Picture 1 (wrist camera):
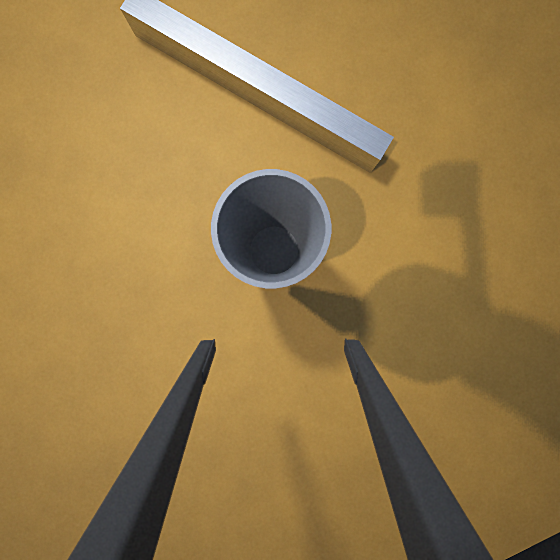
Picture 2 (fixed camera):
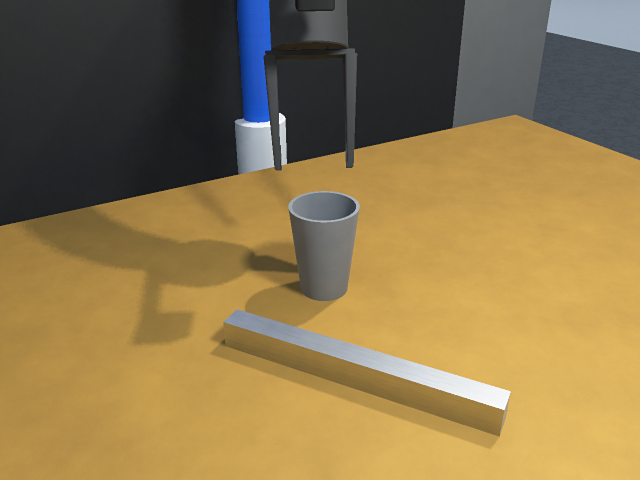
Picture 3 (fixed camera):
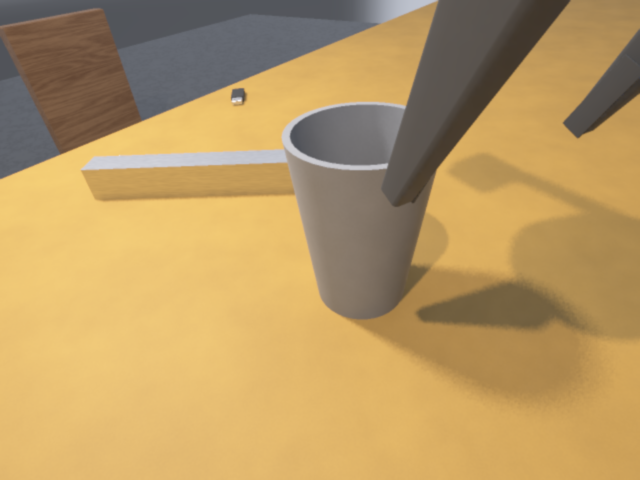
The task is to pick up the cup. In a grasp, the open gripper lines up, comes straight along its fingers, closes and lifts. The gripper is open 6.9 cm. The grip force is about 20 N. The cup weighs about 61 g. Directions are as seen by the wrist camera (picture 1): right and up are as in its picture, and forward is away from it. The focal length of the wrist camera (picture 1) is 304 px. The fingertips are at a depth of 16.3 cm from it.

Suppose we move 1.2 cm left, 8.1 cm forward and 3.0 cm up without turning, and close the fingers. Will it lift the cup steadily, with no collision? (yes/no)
no

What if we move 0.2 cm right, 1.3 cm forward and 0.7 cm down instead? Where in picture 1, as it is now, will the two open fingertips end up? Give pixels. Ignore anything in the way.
(224, 351) and (343, 350)
